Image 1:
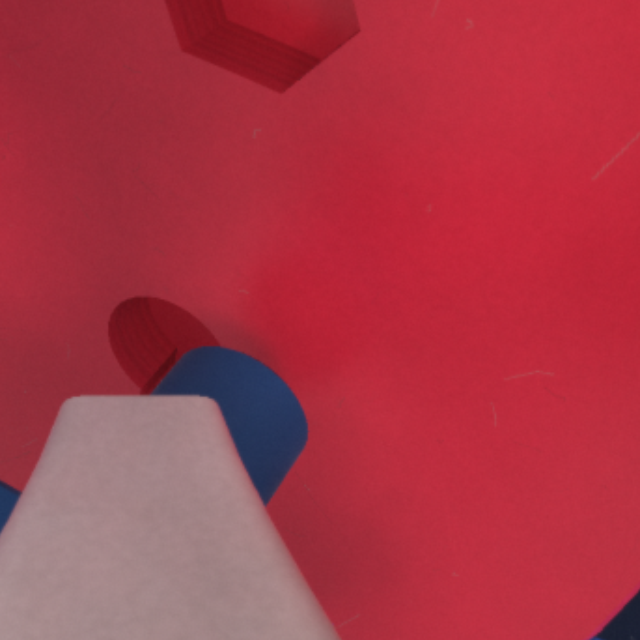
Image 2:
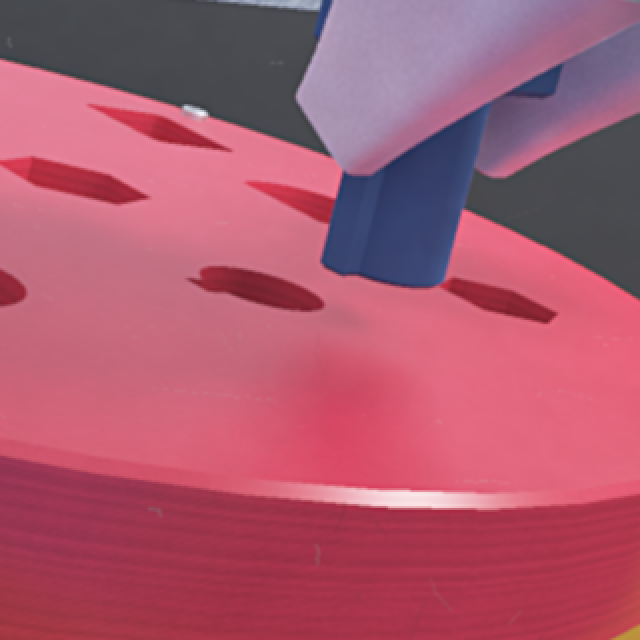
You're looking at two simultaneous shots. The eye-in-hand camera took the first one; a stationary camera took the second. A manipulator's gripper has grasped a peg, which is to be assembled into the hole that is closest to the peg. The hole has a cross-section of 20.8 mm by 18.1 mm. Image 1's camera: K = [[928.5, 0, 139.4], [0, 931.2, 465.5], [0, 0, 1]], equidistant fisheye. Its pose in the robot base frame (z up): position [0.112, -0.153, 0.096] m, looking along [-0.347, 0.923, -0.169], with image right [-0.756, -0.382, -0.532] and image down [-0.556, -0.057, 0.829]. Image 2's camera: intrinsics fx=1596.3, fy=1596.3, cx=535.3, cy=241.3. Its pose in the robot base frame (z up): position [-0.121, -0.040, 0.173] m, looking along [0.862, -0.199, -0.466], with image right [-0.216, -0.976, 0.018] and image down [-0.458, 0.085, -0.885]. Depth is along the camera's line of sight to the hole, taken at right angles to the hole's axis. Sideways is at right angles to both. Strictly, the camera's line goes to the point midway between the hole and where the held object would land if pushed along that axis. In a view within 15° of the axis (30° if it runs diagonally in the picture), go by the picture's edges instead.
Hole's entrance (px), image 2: (262, 288)
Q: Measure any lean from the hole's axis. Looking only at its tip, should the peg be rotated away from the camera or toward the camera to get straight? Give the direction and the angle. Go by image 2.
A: Toward the camera, 2°
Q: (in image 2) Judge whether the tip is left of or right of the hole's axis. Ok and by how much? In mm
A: Right, 15.4 mm
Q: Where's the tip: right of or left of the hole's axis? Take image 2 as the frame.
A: Right
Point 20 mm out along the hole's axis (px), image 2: (301, 152)
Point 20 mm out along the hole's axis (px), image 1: (78, 459)
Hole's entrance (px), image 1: (167, 356)
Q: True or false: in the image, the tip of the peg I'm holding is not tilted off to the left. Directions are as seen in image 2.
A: True
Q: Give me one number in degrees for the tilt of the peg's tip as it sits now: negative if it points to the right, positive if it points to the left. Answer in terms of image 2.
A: -2°
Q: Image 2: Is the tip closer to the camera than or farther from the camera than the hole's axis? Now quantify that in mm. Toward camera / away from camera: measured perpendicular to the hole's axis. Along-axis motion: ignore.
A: Closer, 3.3 mm
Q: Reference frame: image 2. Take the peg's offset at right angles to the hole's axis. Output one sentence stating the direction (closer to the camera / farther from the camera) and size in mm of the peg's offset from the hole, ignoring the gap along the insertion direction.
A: The peg is 3.3 mm closer to the camera.
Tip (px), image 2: (384, 269)
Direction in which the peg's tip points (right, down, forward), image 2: [-0.26, 0.94, 0.20]
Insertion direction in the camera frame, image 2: [-0.30, 0.94, 0.17]
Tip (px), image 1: (242, 402)
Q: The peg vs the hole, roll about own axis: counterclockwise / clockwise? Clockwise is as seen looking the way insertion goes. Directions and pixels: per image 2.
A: Counterclockwise
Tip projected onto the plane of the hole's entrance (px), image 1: (274, 360)
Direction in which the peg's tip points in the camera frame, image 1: [0.54, -0.68, 0.50]
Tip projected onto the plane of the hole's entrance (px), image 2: (367, 324)
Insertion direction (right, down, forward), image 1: [0.53, -0.65, 0.54]
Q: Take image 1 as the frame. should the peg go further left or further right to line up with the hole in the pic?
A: further left
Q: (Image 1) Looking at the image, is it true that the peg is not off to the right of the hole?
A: No
